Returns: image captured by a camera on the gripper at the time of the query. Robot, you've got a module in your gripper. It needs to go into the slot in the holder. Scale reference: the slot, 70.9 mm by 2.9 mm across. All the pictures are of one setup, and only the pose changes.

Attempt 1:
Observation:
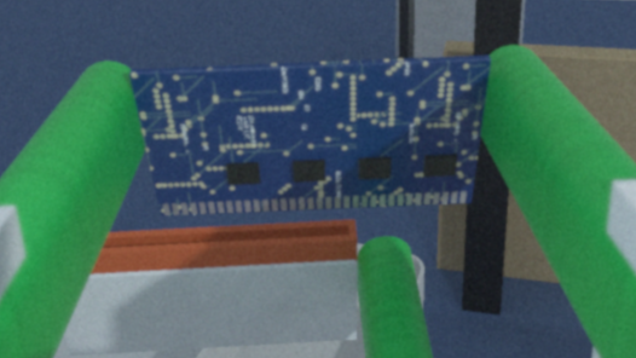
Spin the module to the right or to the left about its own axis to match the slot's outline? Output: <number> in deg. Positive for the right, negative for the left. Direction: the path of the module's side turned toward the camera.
1

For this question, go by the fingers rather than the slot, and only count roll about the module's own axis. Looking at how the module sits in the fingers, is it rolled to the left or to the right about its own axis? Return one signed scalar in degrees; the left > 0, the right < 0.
0

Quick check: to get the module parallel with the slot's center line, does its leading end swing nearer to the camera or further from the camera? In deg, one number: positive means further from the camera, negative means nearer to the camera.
0

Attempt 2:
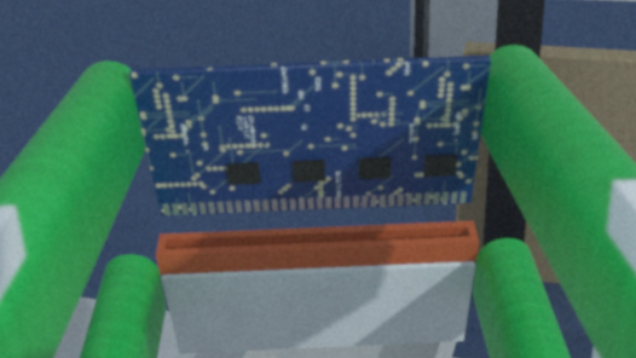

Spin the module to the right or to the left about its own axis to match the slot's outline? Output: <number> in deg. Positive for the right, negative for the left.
0

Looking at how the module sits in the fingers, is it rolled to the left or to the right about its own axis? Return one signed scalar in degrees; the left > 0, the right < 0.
0

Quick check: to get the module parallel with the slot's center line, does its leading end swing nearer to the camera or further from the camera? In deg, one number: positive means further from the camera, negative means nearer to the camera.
0
